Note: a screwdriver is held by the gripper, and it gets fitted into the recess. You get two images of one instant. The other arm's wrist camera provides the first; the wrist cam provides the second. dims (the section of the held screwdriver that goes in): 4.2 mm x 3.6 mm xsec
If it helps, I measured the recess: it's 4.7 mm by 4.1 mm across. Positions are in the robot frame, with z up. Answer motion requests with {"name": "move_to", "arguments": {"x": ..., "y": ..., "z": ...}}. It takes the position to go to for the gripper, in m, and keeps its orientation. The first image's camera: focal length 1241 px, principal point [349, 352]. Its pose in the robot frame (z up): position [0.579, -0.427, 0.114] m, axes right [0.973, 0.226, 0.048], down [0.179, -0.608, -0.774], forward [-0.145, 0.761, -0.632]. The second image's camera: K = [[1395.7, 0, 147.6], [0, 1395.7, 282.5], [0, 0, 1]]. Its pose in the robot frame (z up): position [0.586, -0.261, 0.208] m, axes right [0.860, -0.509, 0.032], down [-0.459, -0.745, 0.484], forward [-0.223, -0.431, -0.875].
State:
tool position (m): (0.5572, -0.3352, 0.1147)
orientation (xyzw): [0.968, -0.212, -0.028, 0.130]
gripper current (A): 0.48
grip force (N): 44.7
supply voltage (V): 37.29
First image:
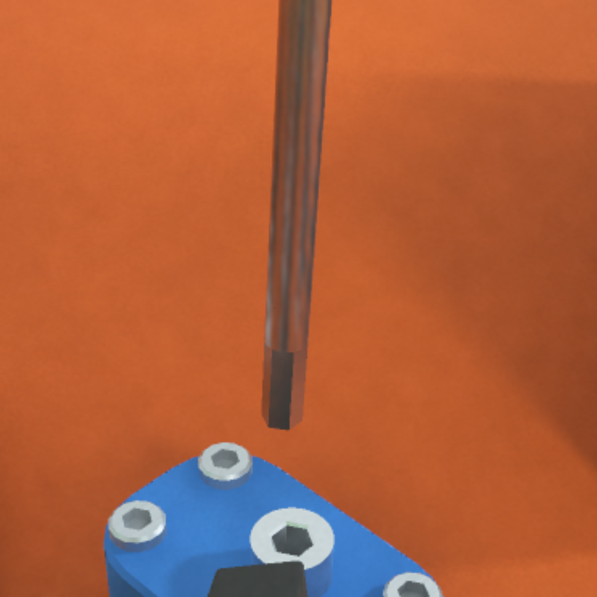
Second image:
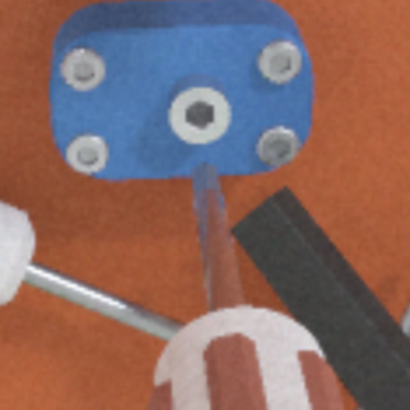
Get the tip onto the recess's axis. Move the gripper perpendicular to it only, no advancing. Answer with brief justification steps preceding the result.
Now at (0.5572, -0.3352, 0.1147)
Move by (0.0012, 0.0009, 0.0000)
x: 0.5572 + 0.0012 = 0.5584
y: -0.3352 + 0.0009 = -0.3343
z: 0.1147 + 0.0000 = 0.1147
Answer: {"name": "move_to", "arguments": {"x": 0.5584, "y": -0.3343, "z": 0.1147}}
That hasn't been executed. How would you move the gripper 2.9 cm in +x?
{"name": "move_to", "arguments": {"x": 0.5862, "y": -0.3352, "z": 0.1147}}
